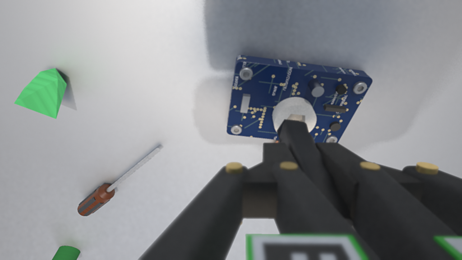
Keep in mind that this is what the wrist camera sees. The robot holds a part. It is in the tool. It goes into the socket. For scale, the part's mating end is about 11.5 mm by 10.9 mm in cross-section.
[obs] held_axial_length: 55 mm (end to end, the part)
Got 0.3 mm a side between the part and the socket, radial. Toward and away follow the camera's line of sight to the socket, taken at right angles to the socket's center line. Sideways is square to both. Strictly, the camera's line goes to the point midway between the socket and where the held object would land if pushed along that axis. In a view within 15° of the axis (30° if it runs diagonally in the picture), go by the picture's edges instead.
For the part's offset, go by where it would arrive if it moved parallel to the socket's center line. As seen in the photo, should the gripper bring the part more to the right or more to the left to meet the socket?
It should bring it more to the right.

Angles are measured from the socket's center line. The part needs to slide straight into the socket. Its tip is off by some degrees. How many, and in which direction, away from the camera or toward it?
5 degrees, away from the camera.

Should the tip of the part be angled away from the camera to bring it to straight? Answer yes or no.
no

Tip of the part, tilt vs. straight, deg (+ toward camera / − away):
-5°

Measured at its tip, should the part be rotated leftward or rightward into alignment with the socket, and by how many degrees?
Rightward, 2°

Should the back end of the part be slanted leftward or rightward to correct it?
It should be slanted leftward.

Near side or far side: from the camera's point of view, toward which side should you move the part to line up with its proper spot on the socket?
Far side

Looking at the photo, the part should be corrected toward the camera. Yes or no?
No

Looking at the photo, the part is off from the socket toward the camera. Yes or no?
Yes
